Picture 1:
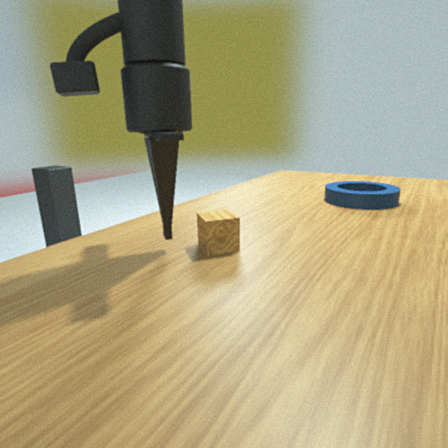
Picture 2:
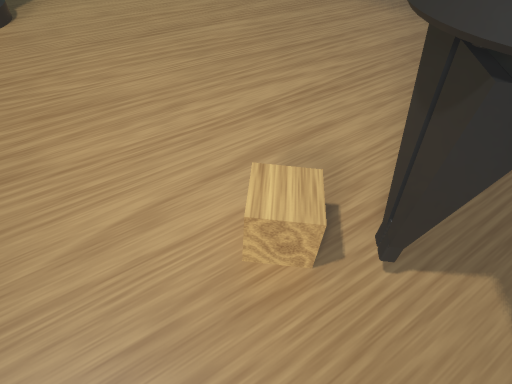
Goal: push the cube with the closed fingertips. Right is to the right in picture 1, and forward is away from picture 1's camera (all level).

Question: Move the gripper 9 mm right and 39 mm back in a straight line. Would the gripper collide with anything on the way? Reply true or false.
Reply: false
